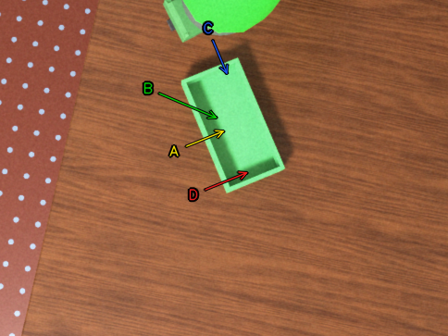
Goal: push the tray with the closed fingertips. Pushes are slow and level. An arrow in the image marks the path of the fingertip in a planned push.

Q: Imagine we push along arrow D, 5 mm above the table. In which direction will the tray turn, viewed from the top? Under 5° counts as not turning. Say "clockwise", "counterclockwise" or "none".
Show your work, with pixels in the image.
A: The push goes from [205, 189] to [246, 172].
In the image, it goes mostly right.
The center of mass is at [232, 126].
The push's line passes below the center of mass.
Pushing right, below the center of mass, turns it counterclockwise.
Answer: counterclockwise
